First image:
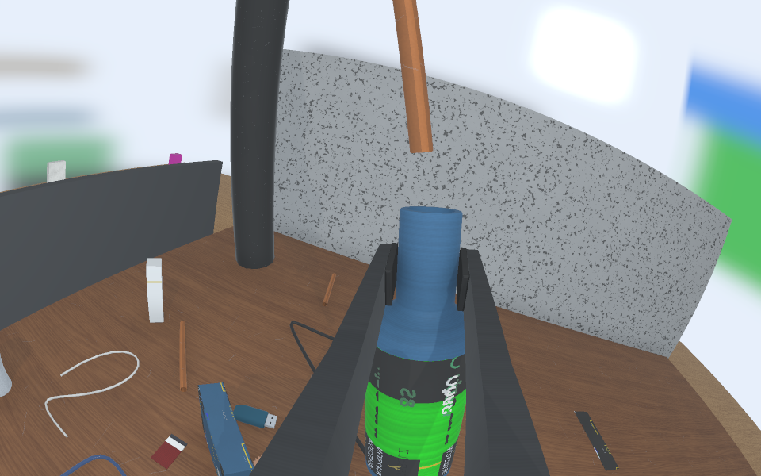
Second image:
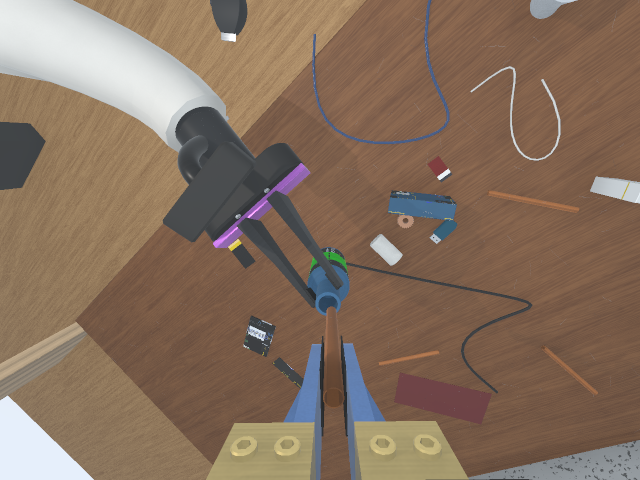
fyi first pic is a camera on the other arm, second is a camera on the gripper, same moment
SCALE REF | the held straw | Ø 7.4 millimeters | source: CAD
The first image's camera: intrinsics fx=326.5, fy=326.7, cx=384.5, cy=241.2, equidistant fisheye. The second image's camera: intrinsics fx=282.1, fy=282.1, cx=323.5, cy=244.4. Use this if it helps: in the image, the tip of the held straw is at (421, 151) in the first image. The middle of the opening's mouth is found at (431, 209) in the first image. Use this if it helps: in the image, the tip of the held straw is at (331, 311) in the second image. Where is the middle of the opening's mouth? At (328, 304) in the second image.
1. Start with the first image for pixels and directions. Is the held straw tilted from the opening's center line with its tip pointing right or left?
right
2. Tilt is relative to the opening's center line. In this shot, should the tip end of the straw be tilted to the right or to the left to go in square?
It should be tilted to the left.
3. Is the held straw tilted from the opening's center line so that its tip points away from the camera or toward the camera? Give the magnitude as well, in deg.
away, 8°
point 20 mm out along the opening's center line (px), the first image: (434, 147)
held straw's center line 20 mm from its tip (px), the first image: (415, 89)
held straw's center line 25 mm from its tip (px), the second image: (331, 322)
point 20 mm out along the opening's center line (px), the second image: (327, 316)
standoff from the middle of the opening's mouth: 18.4 mm
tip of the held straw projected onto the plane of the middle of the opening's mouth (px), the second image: (331, 301)
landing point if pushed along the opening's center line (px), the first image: (419, 209)
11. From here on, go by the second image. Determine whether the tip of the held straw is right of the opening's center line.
yes
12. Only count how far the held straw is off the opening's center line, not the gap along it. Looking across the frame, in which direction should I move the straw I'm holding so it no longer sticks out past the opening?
To the left.
